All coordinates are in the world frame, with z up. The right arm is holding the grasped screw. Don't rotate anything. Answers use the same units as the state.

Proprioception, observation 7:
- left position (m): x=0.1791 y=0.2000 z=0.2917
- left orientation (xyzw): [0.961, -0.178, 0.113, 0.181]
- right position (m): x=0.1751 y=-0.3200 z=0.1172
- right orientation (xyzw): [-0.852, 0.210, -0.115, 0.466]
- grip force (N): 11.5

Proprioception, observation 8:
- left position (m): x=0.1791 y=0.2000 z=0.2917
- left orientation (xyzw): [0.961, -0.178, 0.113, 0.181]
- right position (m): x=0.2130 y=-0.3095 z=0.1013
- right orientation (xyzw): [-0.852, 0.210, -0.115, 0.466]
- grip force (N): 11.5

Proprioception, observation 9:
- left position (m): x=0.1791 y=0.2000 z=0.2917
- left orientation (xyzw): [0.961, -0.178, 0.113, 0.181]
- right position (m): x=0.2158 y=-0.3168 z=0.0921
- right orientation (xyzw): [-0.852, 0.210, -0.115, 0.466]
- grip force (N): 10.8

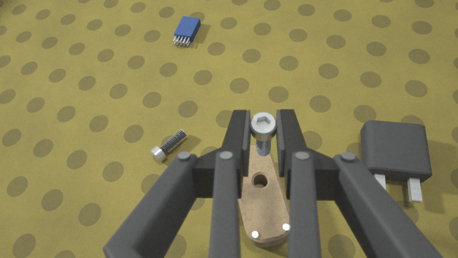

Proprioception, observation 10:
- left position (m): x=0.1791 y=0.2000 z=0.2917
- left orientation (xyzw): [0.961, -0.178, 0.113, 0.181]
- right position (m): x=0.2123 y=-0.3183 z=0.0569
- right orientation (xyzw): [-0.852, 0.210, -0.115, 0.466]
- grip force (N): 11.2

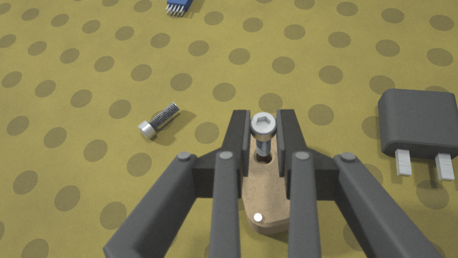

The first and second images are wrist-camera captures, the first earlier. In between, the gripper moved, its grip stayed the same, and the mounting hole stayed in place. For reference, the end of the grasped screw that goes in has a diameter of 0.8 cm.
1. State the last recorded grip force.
11.2 N
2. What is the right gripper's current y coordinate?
-0.3183
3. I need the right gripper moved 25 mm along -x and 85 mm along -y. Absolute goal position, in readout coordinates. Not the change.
x=0.1873 y=-0.4033 z=0.0569
